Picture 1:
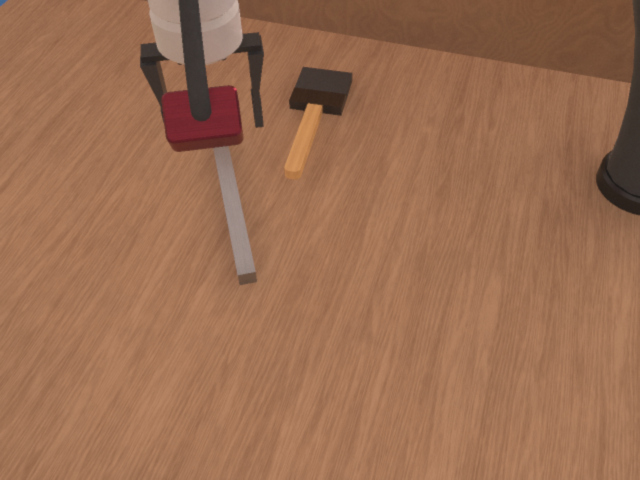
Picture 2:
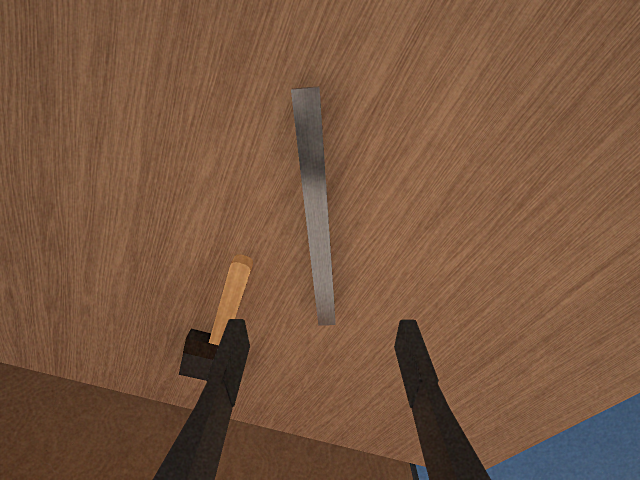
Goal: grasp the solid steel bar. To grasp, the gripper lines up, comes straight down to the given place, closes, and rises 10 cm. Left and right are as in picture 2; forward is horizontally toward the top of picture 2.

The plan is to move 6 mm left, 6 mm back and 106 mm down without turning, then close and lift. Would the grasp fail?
No

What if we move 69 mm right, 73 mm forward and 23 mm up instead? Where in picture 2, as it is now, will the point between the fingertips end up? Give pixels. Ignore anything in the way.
[577, 221]

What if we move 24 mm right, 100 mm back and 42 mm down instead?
[351, 375]

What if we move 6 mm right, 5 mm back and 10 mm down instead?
[333, 324]

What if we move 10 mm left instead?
[301, 333]

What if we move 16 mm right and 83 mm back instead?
[346, 420]

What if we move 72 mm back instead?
[321, 411]

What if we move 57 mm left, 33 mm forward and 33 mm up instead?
[144, 345]

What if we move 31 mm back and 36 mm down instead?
[321, 320]
